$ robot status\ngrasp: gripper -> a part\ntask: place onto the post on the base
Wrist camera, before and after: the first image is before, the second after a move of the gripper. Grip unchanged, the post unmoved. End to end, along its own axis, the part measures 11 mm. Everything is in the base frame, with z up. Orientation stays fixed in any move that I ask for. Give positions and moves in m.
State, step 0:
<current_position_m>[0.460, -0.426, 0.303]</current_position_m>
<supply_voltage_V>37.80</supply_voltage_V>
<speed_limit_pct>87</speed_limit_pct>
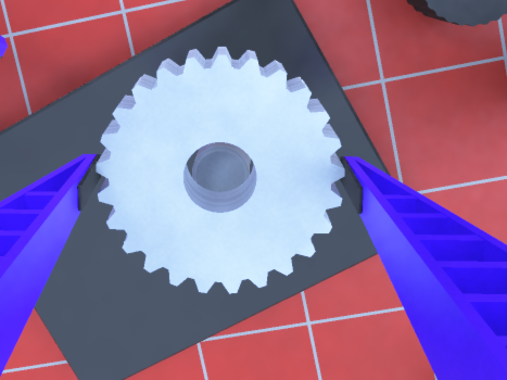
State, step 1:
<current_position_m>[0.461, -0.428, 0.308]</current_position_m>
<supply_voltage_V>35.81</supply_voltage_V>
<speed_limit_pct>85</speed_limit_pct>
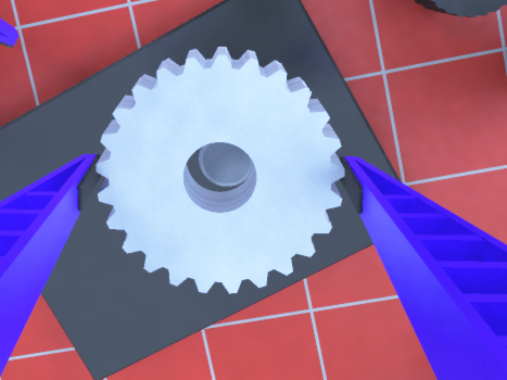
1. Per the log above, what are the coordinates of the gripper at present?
[0.461, -0.428, 0.308]
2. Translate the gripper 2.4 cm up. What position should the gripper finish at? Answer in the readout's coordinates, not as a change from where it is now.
[0.461, -0.428, 0.332]
